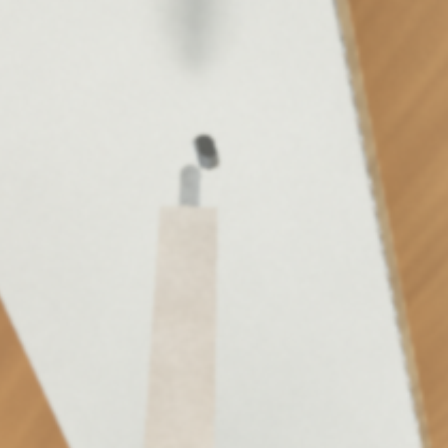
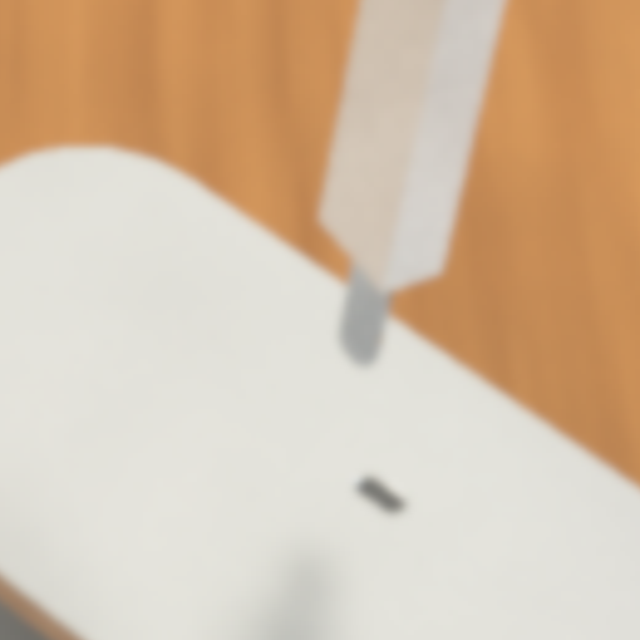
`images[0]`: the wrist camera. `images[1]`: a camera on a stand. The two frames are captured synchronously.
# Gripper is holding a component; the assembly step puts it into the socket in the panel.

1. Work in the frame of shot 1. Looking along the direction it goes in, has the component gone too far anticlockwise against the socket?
No

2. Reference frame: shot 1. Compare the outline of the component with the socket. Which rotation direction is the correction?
Counterclockwise

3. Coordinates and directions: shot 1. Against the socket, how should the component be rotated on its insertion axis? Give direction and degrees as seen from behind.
Anticlockwise 16°

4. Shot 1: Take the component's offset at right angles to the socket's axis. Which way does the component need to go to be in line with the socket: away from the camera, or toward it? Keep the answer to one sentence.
It needs to go away from the camera.

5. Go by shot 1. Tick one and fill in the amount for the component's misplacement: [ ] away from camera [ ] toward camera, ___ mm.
Toward camera, 4.3 mm

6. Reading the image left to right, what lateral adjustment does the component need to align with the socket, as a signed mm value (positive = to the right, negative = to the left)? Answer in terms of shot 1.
+1.5 mm

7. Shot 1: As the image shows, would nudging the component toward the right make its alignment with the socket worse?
No
